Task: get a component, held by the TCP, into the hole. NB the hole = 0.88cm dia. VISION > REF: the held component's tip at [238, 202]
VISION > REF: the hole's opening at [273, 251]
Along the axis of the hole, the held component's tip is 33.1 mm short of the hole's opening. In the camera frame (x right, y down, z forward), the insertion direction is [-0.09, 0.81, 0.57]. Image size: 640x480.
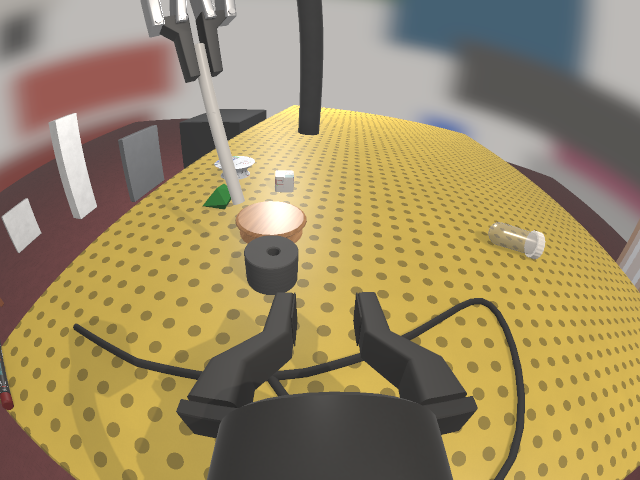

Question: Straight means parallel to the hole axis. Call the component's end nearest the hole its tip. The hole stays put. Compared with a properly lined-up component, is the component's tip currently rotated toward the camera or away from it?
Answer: The tip is rotated 11° toward the camera.

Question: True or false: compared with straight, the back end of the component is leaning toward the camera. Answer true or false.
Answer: false

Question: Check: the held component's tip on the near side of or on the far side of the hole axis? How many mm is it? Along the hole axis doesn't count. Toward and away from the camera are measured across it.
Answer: 13.5 mm to the far side

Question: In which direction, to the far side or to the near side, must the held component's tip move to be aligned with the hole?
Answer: near side

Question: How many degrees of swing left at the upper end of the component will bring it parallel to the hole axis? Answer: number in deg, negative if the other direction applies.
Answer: -14

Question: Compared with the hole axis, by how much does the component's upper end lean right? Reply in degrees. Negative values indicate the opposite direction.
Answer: -14

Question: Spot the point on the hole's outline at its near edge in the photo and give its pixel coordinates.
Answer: [274, 254]

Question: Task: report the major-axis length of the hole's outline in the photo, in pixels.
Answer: 12

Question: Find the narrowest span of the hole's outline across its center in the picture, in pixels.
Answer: 8

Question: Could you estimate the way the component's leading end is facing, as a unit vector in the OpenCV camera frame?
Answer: [0.20, 0.87, 0.45]

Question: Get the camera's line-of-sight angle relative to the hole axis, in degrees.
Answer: 52

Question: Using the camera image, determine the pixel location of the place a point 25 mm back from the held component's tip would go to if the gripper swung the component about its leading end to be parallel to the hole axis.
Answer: [236, 167]

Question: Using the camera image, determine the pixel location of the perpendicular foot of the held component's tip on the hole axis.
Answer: [272, 210]

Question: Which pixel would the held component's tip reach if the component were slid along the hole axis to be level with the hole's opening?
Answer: [242, 241]
